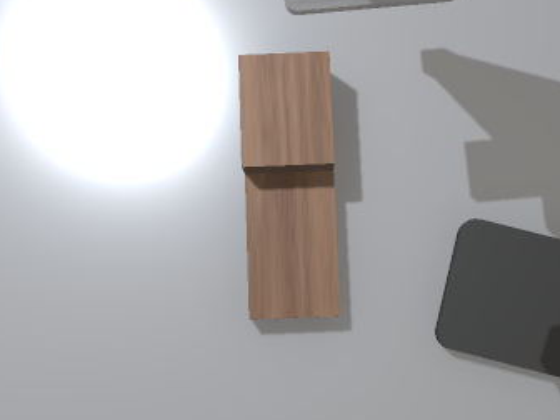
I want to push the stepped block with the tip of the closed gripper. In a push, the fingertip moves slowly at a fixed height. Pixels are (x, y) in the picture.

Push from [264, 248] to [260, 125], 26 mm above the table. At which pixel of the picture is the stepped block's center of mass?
[288, 161]

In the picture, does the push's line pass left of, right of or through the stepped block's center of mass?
Left of it

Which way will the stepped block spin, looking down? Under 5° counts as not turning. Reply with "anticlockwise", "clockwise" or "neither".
clockwise
